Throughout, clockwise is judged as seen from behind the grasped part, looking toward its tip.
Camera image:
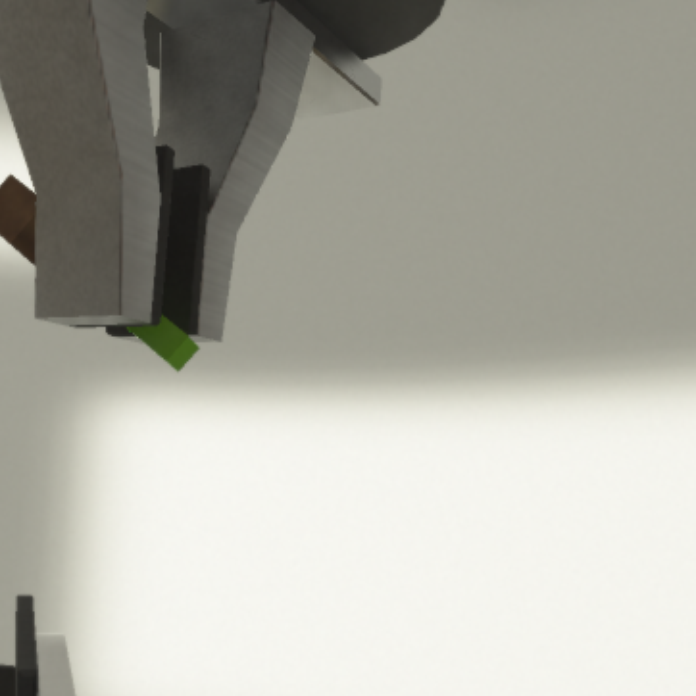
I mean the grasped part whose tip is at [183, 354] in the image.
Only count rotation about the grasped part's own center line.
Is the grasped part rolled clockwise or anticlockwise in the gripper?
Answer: anticlockwise
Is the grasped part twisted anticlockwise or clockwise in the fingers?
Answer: anticlockwise
